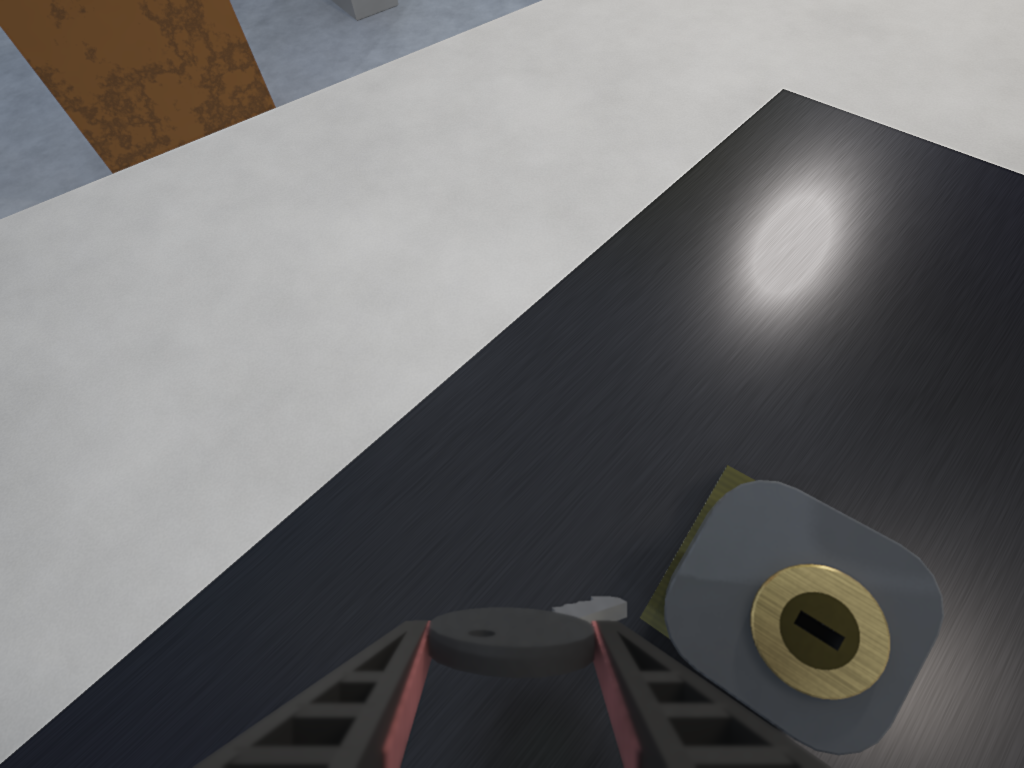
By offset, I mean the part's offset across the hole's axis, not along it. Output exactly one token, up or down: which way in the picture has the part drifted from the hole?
up

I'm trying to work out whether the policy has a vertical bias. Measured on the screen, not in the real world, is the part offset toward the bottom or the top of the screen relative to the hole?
Top

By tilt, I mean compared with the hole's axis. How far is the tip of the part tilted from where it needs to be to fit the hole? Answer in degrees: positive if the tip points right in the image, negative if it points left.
+19.9°

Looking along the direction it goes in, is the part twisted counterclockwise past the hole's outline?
Yes.

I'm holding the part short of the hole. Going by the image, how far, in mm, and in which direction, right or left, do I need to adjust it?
39.5 mm, right

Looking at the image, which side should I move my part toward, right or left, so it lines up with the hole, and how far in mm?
Right, 39.5 mm

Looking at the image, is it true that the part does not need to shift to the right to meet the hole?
No

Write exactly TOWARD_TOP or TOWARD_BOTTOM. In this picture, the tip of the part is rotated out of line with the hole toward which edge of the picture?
TOWARD_TOP

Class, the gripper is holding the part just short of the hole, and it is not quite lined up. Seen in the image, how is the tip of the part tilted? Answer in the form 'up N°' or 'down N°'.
up 2.9°

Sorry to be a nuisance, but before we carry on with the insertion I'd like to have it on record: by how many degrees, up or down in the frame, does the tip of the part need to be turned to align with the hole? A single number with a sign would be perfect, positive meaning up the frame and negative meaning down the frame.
-2.9°
